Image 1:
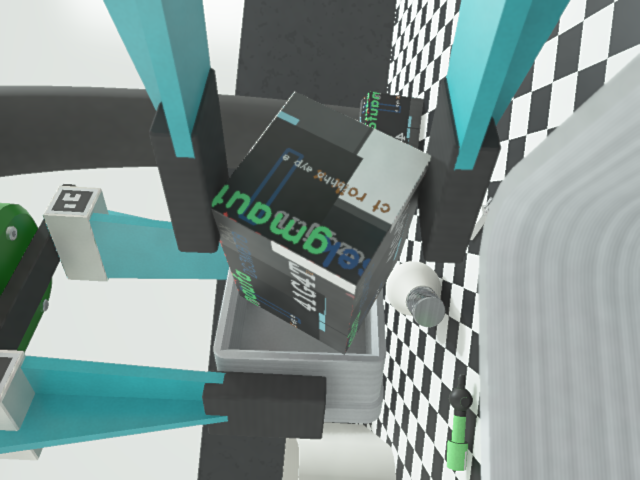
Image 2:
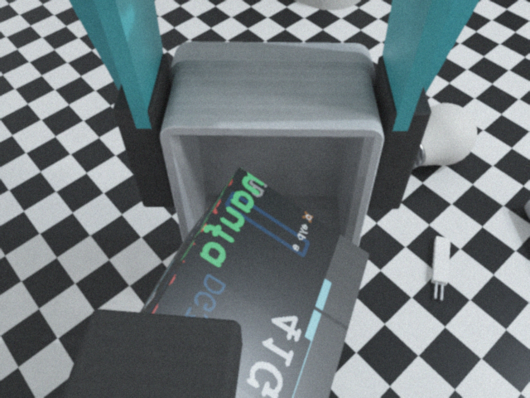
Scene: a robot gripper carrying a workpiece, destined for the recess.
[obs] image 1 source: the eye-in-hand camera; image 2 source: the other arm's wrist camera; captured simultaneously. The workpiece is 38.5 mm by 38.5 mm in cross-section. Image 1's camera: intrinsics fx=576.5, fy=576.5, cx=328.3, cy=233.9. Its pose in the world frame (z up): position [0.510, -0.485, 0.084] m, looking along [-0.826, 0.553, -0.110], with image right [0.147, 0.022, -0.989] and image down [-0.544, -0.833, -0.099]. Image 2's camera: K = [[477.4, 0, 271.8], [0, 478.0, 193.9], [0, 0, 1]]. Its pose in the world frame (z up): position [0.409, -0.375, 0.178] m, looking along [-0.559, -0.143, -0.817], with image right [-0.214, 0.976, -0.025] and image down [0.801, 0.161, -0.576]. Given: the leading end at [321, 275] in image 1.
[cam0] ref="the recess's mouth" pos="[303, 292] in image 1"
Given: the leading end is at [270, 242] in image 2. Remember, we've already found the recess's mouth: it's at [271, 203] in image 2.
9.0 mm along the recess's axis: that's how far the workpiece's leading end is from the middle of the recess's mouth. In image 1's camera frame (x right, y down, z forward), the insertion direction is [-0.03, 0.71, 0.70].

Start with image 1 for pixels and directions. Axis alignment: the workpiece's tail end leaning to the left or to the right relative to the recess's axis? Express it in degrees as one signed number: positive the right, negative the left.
-1
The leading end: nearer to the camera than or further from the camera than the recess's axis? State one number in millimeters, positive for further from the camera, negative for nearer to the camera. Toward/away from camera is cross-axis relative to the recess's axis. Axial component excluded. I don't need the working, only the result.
0
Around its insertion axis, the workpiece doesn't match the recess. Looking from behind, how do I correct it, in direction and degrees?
Counter-clockwise by 28°
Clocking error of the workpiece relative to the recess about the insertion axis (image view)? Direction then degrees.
CW 28 deg
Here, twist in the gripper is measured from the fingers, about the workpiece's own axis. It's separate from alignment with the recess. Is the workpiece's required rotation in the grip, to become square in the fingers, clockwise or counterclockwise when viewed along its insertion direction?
Counterclockwise
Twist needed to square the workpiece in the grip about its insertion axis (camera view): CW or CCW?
CCW
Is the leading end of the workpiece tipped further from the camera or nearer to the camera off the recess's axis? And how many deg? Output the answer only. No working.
20 degrees further
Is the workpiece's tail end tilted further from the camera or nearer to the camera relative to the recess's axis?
nearer
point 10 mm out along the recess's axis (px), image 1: [303, 272]
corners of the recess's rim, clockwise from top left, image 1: [245, 242], [368, 247], [372, 350], [227, 345]
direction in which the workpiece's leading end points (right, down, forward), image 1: [-0.01, 0.43, 0.90]
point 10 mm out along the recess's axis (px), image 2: [271, 232]
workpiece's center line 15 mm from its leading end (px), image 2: [249, 287]
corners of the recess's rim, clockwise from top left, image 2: [178, 141], [365, 142], [343, 251], [198, 250]
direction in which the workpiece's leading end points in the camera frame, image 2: [0.35, -0.69, 0.63]
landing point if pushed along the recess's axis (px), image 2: [271, 217]
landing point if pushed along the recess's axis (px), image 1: [321, 293]
